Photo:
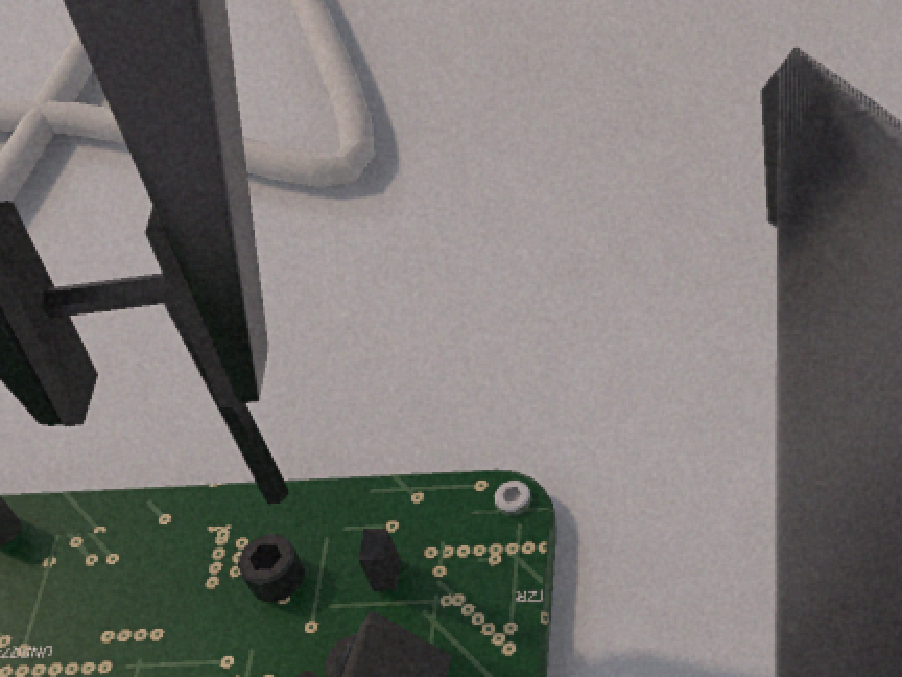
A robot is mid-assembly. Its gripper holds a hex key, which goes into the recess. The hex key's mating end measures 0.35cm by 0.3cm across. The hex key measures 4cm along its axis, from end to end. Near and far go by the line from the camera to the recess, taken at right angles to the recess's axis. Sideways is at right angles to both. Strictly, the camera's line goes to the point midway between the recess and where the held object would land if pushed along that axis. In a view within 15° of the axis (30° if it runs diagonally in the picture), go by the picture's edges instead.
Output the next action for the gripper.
Swing the hex key's upper end 3° toward the camera, pivoting on its tip. Twist it 5° clockwise, as seen from its upper end. Move the hex key 0.47 cm left and 0.29 cm toward the camera. Then slide it straight in.
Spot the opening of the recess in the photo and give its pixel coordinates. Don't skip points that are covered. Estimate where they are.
(265, 556)
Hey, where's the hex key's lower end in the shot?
(276, 494)
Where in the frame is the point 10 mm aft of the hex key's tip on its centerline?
(252, 446)
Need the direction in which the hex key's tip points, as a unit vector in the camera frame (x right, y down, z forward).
[0.10, 0.70, 0.71]
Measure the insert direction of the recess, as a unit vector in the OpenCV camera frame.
[0.07, 0.66, 0.75]
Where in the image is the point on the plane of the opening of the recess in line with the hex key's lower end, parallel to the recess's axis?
(290, 521)
